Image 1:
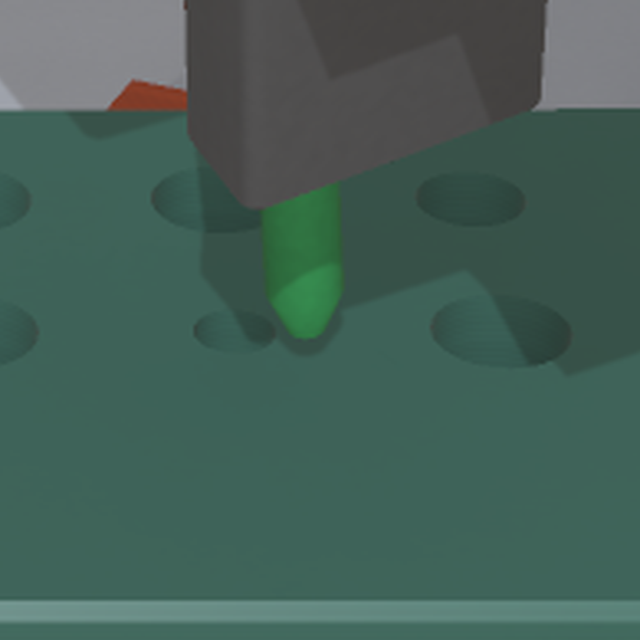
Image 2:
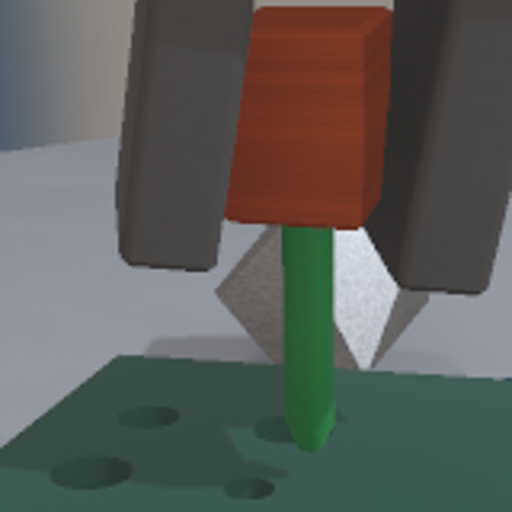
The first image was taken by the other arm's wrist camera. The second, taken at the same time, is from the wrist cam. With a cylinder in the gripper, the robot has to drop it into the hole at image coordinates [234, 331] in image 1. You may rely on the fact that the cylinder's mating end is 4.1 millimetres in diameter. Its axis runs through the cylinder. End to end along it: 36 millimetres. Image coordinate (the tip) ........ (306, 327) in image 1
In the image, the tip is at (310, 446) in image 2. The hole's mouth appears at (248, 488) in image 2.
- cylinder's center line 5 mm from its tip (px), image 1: (302, 246)
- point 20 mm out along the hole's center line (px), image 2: (239, 254)
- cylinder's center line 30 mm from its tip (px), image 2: (307, 92)
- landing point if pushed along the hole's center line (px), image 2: (310, 478)
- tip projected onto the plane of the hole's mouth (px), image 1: (302, 375)
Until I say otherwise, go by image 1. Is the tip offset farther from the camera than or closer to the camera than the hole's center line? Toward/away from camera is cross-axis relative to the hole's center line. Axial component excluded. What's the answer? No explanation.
closer
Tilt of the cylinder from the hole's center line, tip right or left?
right
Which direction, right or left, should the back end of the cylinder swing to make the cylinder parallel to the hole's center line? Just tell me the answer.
right
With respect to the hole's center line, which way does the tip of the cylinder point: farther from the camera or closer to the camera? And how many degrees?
farther, 3 degrees
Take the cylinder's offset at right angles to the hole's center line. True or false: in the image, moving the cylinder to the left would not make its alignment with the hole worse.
True
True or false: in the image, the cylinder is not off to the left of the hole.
True
